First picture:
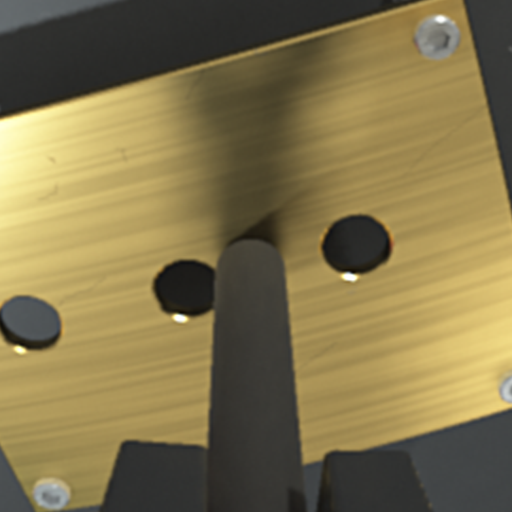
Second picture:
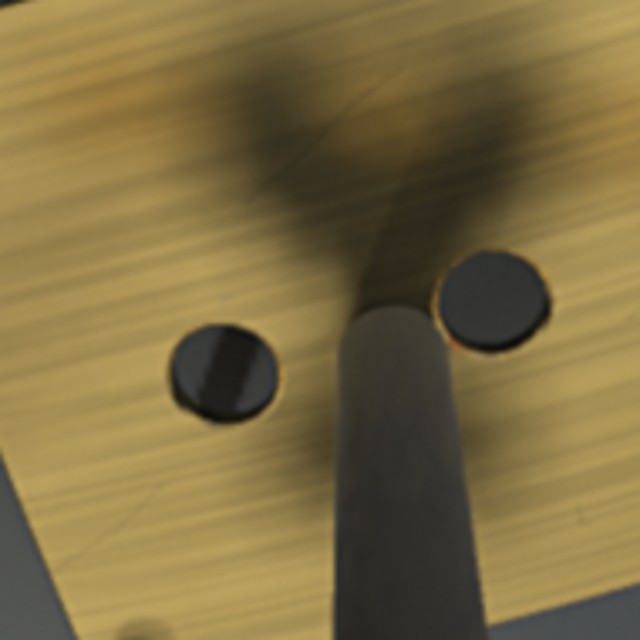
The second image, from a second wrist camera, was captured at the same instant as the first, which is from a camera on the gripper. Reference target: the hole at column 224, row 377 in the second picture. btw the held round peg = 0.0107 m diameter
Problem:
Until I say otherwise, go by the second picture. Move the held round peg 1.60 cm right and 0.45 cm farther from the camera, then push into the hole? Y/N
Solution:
No. That move goes the wrong way. Swing the held round peg's back end 2 degrees closer to the camera, pivoting on its tip. Shift the held round peg 1.60 cm left and 0.45 cm farther from the camera. Then slide it straight in.
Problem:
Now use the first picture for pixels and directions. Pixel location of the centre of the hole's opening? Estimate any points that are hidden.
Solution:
(356, 247)
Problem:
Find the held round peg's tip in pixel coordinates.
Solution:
(250, 270)
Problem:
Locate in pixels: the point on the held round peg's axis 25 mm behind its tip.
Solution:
(252, 356)
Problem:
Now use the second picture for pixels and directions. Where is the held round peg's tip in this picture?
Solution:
(393, 356)
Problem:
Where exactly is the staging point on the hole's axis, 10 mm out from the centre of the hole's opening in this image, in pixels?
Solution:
(215, 418)
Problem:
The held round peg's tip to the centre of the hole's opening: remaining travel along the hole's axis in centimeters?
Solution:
0.16 cm
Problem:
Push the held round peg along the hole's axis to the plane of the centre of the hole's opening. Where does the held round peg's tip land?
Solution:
(392, 350)
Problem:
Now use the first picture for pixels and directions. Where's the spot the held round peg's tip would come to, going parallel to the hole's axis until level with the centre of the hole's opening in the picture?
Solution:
(250, 265)
